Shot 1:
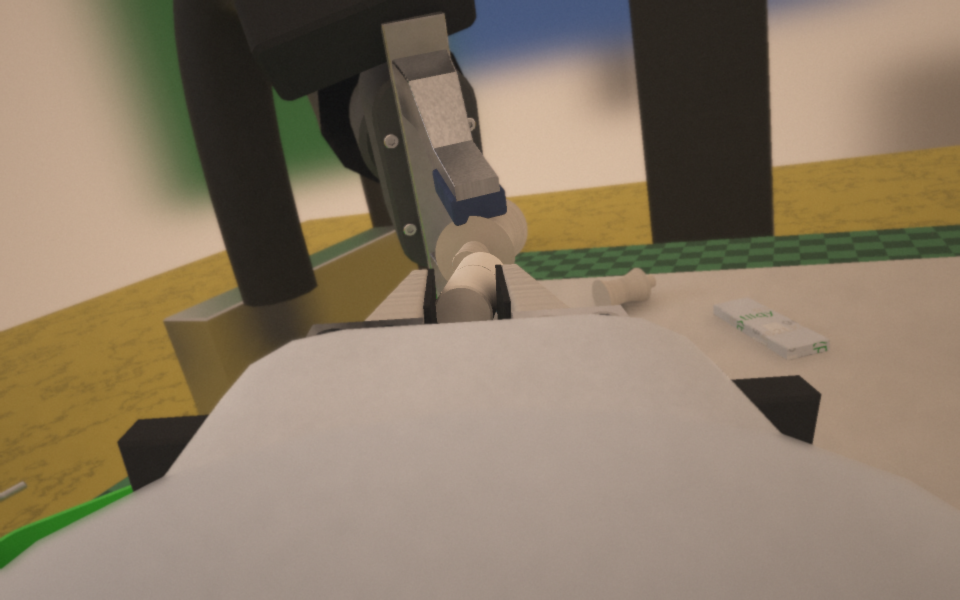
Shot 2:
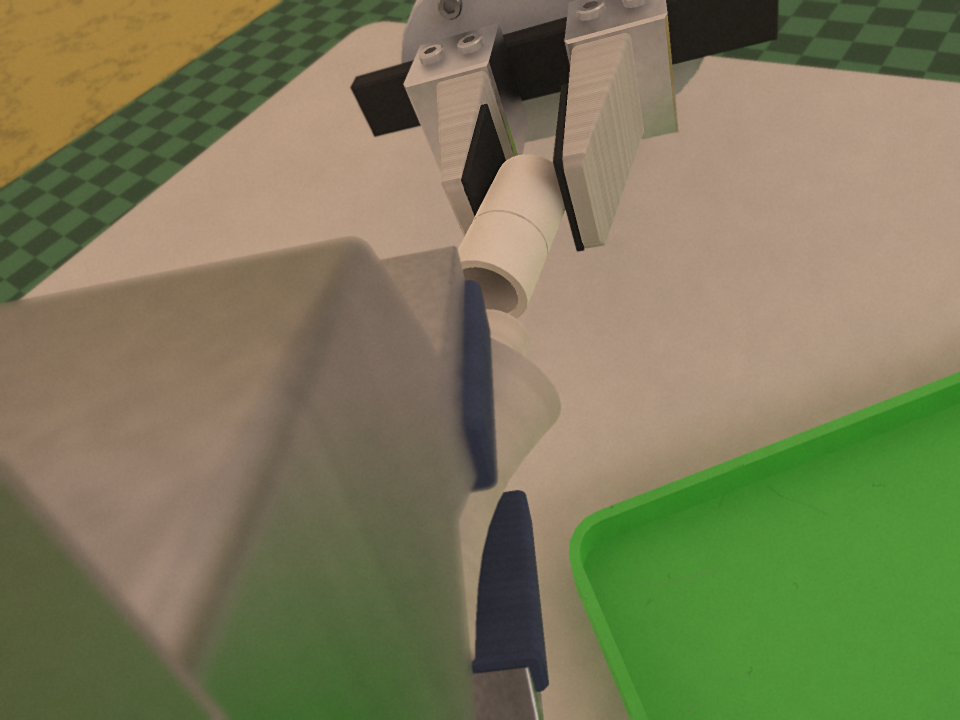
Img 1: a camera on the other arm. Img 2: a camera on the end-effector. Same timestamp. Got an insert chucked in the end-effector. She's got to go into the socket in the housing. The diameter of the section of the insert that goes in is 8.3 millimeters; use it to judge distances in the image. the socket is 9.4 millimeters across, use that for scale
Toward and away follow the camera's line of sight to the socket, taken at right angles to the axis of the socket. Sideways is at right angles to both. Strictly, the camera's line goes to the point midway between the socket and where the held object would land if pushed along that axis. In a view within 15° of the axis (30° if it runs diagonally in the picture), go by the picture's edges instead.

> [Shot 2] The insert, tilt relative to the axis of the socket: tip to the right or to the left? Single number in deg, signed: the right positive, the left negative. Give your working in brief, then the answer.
Tip at [499, 330]
10 mm back along its center line: [471, 391]
If it were straight, that would be at [474, 391]
The difference has a component of 2.0 px to the left
At about 8.25 px/mm, that's 2.0 / 8.25 = 0.2 mm
Its tail end leans asin(0.2 / 10) = 1° that way, so its tip points to the right
Answer: 1
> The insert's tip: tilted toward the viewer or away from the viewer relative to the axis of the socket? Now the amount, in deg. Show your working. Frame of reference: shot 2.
If it were straight, the insert would be seen about 54° from end-on
It's seen about 55° from end-on
Its tail end leans 55 - 54 = 1° away from the viewer, so its tip points toward the viewer
Answer: Toward, 1 degree
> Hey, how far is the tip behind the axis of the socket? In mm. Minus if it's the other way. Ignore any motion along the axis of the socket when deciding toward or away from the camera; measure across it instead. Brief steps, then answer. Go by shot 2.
Shot 2: tip at [499, 330], socket at [485, 292]
Shot 1: tip at [467, 266], socket at [481, 276]
Let g be the gap along the axis, d the offset away from shot 2's camera, and s the offset to the right in shot 2
s ≈ 3.8 mm
In shot 2 it looks 3.6 mm out along the axis: 0.78 g + 0.62 d - 0.02 s = 3.6
In shot 1 it looks -4.4 mm across the axis (right is positive): 0.88 d - 0.48 s = -4.4
Solving: g = 7.0 mm, d = -2.9 mm
Answer: -2.9
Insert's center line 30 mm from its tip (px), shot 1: [488, 236]
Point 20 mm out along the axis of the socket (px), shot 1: [493, 253]
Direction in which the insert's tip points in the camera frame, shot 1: [-0.19, 0.36, -0.91]
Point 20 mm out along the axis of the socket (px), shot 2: [432, 410]
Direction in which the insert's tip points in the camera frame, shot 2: [0.36, -0.77, 0.52]
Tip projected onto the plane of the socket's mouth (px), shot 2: [515, 291]
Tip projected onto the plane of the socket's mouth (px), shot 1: [462, 274]
